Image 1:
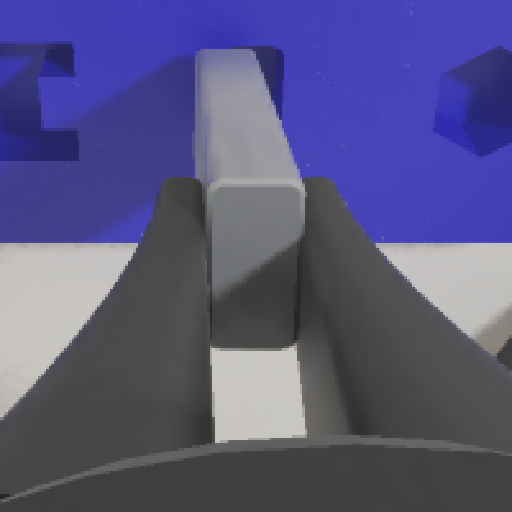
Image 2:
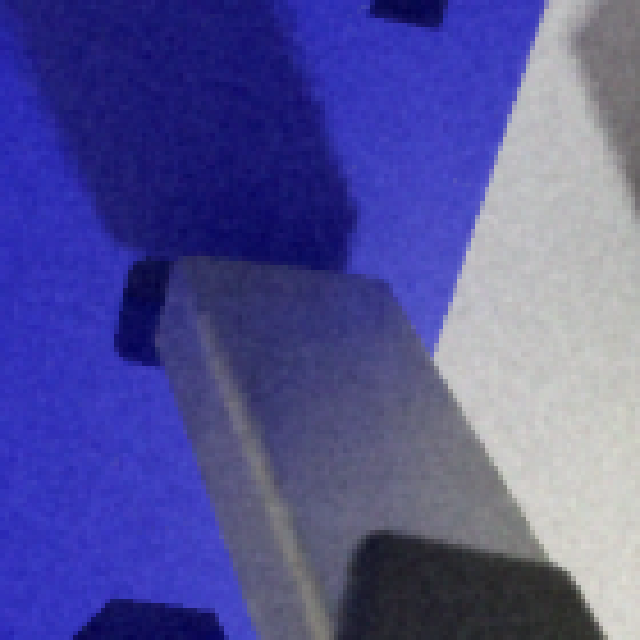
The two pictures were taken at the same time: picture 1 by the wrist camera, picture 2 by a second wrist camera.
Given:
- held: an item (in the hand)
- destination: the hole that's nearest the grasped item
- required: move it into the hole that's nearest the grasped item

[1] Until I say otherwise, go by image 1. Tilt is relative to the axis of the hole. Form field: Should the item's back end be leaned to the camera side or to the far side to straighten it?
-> The back end should be leaned 8.3° to the far side.

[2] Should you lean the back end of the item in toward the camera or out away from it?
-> away

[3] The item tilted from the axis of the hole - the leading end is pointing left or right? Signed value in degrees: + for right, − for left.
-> -1.6

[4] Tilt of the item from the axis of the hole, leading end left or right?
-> left

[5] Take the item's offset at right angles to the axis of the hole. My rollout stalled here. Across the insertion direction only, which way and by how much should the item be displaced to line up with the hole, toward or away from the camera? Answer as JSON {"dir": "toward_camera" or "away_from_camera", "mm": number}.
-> {"dir": "away_from_camera", "mm": 3.3}

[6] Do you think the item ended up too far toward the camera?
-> Yes
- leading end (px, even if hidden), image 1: (224, 107)
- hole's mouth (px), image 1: (250, 103)
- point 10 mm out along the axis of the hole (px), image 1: (254, 124)
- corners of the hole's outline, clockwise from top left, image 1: (221, 46), (285, 46), (279, 156), (218, 156)
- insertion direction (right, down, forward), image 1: [0.00, -0.48, 0.88]
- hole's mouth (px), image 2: (232, 326)
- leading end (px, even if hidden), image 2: (272, 314)
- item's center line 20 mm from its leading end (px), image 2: (319, 416)
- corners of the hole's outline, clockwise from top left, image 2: (131, 253), (355, 293), (326, 395), (110, 359)
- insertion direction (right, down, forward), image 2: [-0.10, -0.58, 0.81]
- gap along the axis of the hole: 7.5 mm
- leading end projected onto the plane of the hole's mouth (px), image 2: (266, 282)
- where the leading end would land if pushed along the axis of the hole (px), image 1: (222, 92)

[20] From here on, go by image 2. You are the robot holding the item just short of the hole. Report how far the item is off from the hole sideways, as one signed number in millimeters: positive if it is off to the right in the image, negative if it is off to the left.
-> +4.4 mm

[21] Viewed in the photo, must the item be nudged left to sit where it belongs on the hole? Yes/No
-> Yes
